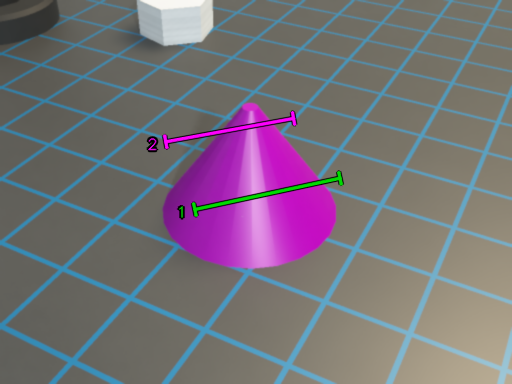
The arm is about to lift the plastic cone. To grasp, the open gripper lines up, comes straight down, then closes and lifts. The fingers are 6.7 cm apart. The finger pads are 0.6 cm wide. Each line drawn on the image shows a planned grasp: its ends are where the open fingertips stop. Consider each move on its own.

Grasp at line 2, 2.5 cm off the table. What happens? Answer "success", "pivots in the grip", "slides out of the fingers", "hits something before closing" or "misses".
misses

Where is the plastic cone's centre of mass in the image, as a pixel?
(249, 182)

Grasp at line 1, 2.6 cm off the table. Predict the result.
A finger catches its edge, and pushes it aside.
